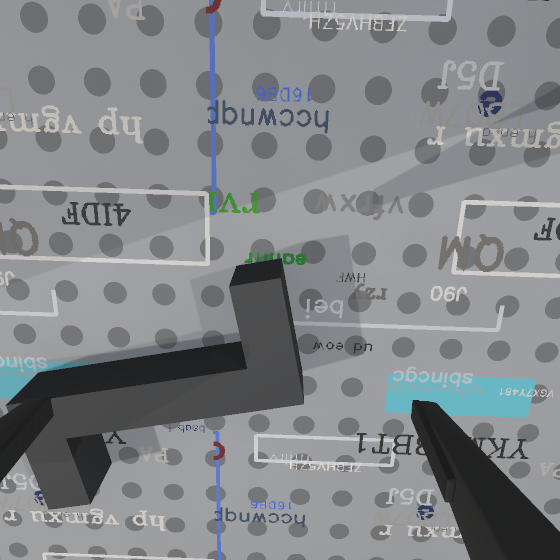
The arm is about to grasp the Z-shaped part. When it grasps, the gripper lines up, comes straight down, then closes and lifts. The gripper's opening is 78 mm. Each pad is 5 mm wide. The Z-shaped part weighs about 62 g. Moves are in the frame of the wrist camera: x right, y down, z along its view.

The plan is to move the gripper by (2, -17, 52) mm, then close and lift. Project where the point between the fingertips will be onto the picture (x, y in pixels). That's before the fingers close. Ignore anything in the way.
(253, 312)

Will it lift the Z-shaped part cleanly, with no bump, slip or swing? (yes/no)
no

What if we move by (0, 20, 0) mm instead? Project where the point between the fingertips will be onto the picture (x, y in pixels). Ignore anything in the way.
(230, 497)

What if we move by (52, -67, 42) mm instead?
(416, 149)
